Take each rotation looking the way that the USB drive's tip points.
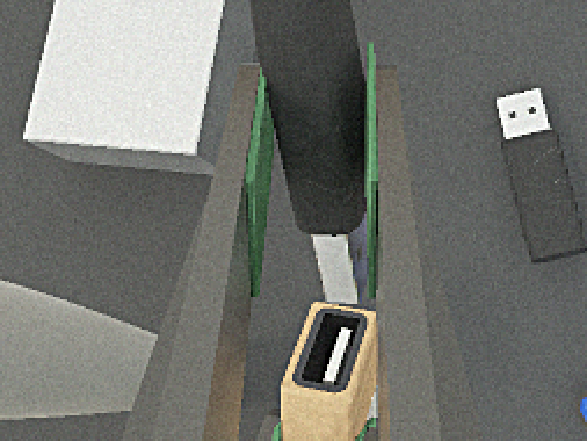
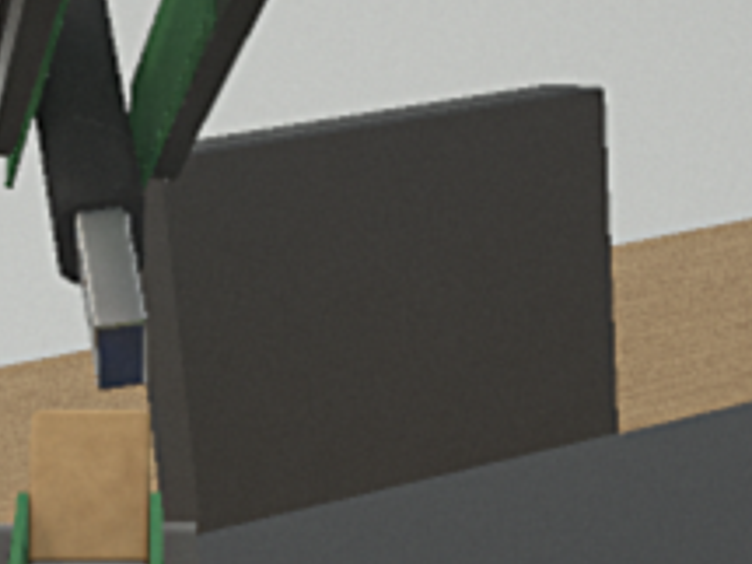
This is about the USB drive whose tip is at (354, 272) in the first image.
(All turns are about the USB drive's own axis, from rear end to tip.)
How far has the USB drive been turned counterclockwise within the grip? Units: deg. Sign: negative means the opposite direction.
-14.1
